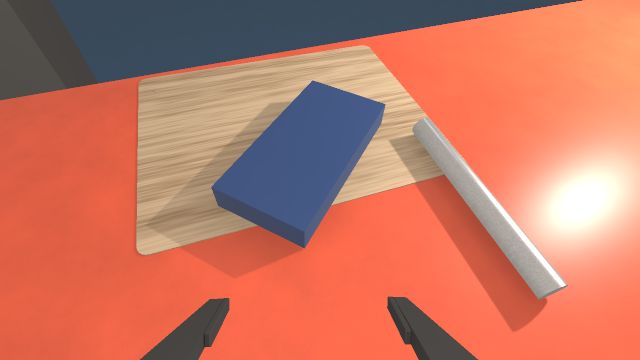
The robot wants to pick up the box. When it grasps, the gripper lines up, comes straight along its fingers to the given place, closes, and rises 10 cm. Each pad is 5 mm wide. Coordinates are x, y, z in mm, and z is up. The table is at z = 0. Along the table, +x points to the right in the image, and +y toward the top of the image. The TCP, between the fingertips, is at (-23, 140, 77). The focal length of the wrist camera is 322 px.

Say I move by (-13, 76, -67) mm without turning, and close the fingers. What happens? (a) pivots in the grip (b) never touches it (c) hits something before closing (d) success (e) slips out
e

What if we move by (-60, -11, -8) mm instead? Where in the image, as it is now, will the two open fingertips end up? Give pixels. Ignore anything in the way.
(75, 337) and (238, 334)

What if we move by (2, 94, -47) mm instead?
(269, 190) and (359, 190)

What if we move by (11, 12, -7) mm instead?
(262, 281) and (404, 280)

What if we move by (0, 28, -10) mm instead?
(244, 250) and (375, 250)

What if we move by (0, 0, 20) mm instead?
(219, 285) and (397, 283)

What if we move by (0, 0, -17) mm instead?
(237, 316) and (379, 315)

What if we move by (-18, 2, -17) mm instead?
(197, 311) and (339, 309)
